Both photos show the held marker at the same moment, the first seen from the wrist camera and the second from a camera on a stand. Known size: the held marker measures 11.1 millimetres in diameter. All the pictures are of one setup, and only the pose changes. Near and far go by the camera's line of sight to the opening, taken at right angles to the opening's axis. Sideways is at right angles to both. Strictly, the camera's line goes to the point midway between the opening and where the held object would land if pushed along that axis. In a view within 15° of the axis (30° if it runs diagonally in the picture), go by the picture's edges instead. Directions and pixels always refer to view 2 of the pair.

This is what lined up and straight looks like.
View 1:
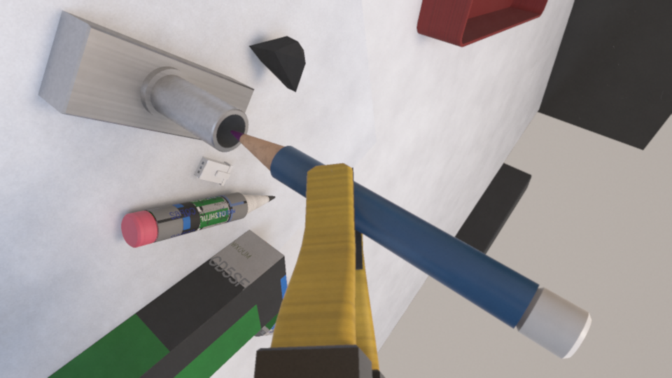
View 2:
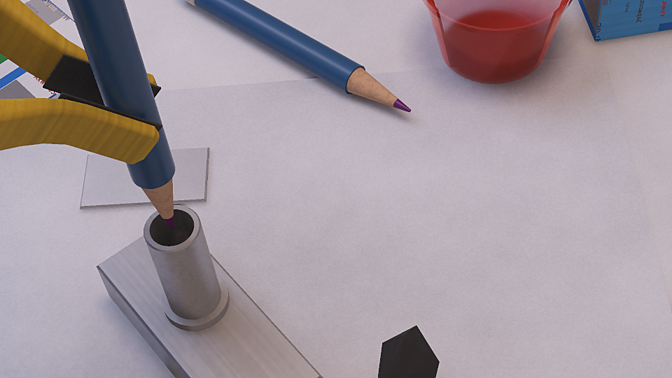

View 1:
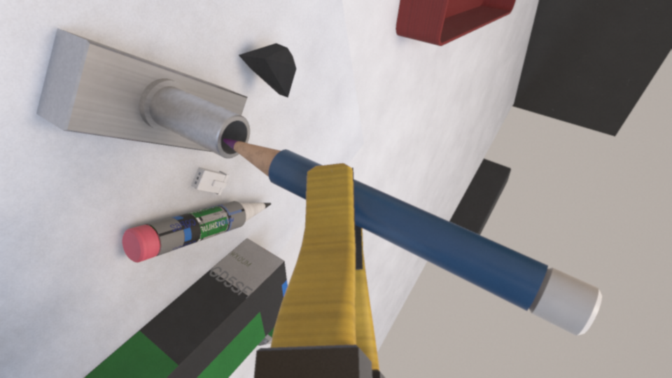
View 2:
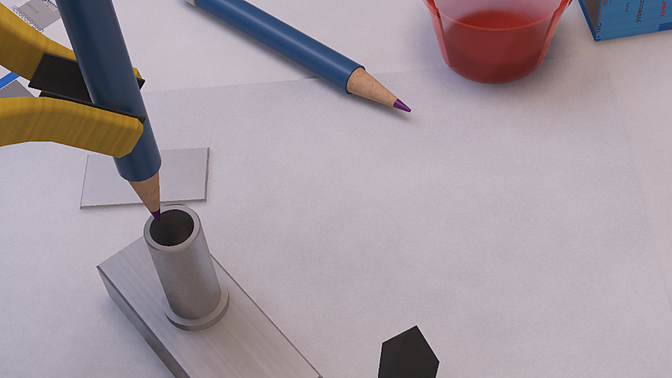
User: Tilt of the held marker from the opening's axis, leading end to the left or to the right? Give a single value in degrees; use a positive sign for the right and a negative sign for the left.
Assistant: 0
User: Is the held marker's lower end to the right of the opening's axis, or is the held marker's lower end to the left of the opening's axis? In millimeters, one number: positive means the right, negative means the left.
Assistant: -3
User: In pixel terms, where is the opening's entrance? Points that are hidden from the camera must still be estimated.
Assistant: (171, 227)
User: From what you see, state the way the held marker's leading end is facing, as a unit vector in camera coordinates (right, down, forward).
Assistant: [0.07, 0.60, 0.80]
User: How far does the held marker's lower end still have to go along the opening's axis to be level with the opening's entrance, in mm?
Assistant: 0 mm

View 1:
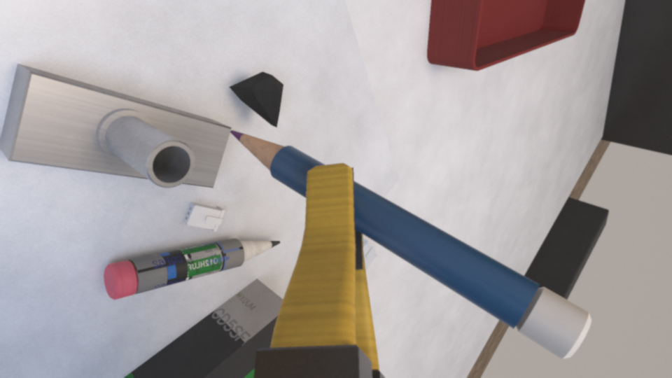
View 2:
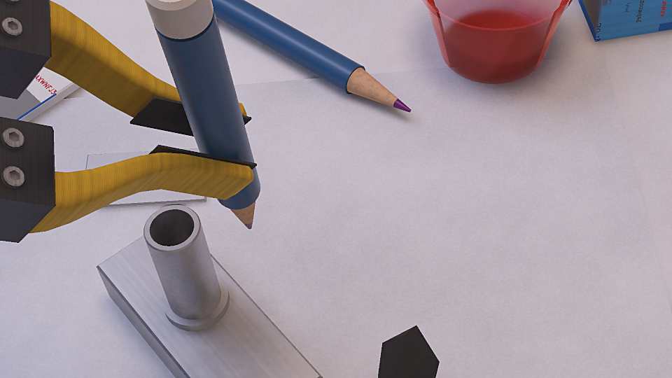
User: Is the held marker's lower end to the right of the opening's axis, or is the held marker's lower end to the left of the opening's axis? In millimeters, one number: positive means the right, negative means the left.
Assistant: +19
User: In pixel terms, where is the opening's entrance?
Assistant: (171, 227)
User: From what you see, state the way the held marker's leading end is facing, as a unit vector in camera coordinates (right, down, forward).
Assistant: [0.05, 0.42, 0.91]
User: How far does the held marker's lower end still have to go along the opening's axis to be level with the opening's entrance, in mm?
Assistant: 2 mm
